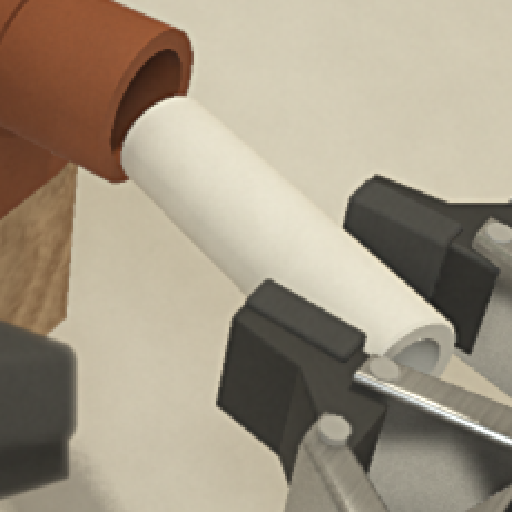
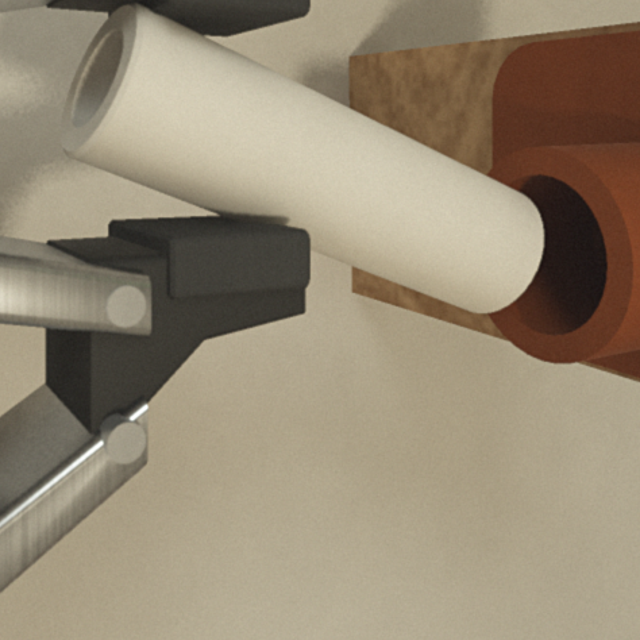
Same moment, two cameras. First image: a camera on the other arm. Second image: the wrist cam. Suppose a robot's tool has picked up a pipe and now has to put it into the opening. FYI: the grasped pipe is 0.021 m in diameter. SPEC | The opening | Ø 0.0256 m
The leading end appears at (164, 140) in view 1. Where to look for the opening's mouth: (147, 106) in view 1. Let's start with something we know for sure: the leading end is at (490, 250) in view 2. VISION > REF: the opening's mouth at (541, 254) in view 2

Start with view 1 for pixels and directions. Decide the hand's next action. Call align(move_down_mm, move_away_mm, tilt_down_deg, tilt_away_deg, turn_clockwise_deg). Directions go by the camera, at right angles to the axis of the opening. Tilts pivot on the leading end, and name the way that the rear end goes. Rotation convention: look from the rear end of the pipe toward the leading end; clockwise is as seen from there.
align(-4.7, -3.6, -13, 19, 0)
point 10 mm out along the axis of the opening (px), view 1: (188, 126)
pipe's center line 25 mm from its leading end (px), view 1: (238, 210)
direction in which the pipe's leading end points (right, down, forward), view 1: [-0.46, -0.49, 0.74]
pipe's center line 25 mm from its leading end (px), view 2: (376, 200)
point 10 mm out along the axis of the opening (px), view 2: (493, 259)
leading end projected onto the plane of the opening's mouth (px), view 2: (514, 247)
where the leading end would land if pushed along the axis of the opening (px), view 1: (143, 130)
